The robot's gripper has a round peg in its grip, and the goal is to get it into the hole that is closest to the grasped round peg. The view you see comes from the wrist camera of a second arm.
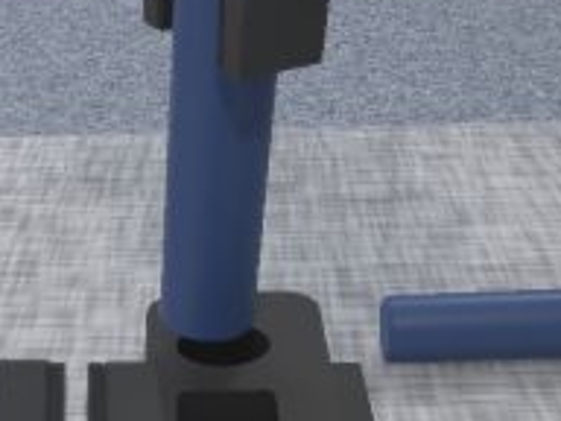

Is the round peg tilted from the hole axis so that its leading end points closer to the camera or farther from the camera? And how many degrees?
farther, 6 degrees
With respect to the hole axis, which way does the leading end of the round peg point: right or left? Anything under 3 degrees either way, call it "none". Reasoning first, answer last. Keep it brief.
Leading end at (206, 319)
50 mm back along its center line: (222, 88)
If it were straight, that would be at (202, 78)
The difference has a component of 19.8 px right
At about 5.46 px/mm, that's 19.8 / 5.46 = 3.6 mm
Its upper end leans asin(3.6 / 50) = 4° that way, so its leading end points left
=> left
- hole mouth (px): (222, 344)
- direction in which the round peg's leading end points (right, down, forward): [0.00, 0.80, 0.60]
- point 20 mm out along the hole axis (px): (222, 255)
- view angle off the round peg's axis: 57 degrees
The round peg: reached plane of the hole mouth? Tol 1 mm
no
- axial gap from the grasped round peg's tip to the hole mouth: 6.8 mm
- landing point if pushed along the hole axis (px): (207, 349)
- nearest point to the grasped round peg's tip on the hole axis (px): (222, 314)
